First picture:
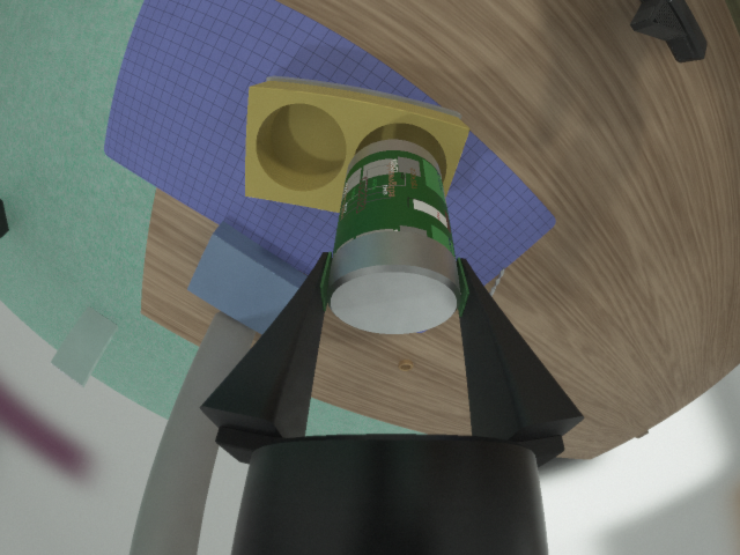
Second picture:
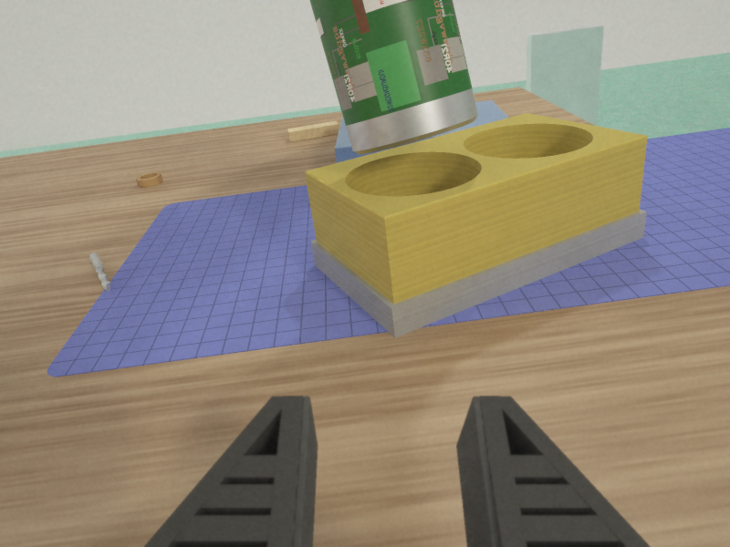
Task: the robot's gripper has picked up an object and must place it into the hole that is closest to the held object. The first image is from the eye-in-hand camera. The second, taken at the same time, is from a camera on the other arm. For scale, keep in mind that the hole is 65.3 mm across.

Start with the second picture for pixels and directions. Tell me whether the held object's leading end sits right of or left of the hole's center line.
Right
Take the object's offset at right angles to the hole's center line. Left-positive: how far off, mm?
-2.8 mm
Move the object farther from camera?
No
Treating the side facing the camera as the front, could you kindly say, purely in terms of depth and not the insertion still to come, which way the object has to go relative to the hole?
Toward the front
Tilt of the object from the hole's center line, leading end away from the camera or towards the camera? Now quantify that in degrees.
11° towards
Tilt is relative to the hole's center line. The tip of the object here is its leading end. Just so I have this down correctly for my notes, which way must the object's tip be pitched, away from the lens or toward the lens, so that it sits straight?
Away
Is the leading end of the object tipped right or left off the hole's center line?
Right
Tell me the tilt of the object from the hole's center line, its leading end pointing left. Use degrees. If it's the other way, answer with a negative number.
-10
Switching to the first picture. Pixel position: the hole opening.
[399, 168]
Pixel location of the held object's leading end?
[393, 178]
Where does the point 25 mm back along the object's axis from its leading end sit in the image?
[393, 203]
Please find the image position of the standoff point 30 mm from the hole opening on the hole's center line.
[401, 186]
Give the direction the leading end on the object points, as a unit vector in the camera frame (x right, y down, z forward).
[0.05, -0.81, 0.59]
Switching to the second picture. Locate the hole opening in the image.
[412, 171]
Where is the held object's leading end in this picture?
[415, 137]
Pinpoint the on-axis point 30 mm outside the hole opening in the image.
[407, 108]
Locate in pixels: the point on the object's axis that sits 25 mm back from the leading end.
[401, 83]
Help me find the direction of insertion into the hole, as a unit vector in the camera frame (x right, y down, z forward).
[0.12, 0.88, 0.46]
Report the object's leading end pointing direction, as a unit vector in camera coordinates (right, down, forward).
[0.28, 0.93, 0.26]
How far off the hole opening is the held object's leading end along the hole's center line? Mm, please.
15.8 mm
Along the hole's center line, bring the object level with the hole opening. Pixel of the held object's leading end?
[418, 169]
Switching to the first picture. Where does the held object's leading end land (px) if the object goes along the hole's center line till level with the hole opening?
[393, 169]
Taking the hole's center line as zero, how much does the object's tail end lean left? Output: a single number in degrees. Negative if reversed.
1
